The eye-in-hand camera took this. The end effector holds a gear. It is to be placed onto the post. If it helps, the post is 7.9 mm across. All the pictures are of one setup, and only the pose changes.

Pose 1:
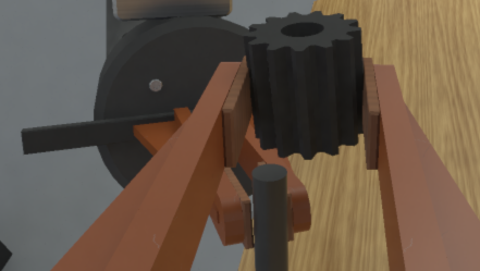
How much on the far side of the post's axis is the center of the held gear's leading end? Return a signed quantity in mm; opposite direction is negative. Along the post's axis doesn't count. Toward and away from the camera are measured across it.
+0.9
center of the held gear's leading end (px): (310, 130)
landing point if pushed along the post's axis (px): (310, 169)
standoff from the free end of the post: 9.5 mm

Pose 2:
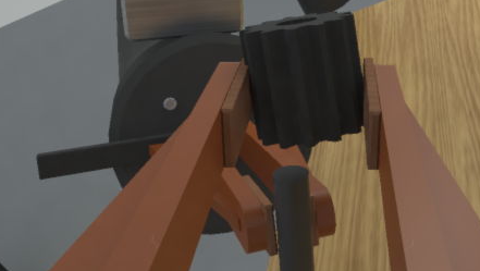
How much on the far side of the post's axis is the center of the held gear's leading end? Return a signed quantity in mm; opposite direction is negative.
+2.8
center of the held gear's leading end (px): (313, 129)
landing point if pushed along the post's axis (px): (315, 165)
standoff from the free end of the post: 8.7 mm
